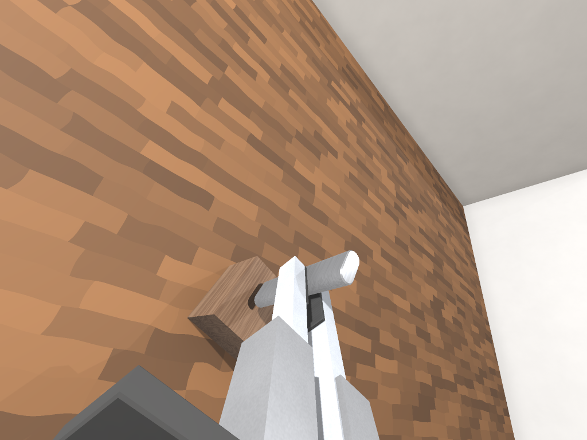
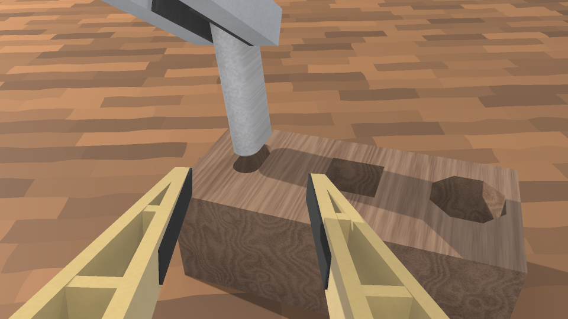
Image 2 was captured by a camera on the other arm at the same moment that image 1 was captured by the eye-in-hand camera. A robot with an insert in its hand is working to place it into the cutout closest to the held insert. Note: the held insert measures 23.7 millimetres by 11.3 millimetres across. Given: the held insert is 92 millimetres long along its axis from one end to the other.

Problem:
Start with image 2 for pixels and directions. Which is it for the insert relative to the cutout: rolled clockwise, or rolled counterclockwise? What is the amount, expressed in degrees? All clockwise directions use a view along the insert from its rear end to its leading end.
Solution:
clockwise, 1 degree

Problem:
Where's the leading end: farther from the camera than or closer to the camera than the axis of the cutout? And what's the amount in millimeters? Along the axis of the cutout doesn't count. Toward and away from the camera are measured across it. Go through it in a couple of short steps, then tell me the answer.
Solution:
Image 2: leading end at (253, 143), cutout at (252, 157)
Image 1: leading end at (263, 294), cutout at (258, 296)
Let g be the gap along the axis, d the offset away from image 2's camera, and s the offset to the right in image 2
s ≈ 0.8 mm
In image 2 it looks 6.2 mm out along the axis: 0.84 g + 0.54 d = 6.2
In image 1 it looks -0.9 mm across the axis (down is positive): -0.93 d + 0.37 s = -0.9
Solving: g = 6.6 mm, d = 1.3 mm
Answer: farther, 1.3 mm

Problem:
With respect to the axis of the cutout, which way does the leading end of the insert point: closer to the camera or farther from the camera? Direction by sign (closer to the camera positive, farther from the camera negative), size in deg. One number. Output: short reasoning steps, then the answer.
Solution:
Leading end at (253, 143)
30 mm back along its center line: (242, 78)
If it were straight, that would be at (249, 78)
The difference has a component of 1.2 px farther from the camera
At about 1.0 px/mm, that's 1.2 / 1.0 = 1.2 mm
Its rear end leans asin(1.2 / 30) = 2° that way, so its leading end points closer to the camera
Answer: +2
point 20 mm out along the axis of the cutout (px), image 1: (273, 293)
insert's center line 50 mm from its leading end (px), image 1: (303, 281)
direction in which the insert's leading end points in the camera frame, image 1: [-0.63, 0.36, 0.69]
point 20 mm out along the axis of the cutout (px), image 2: (249, 117)
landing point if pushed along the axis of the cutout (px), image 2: (254, 155)
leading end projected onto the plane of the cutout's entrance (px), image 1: (259, 295)
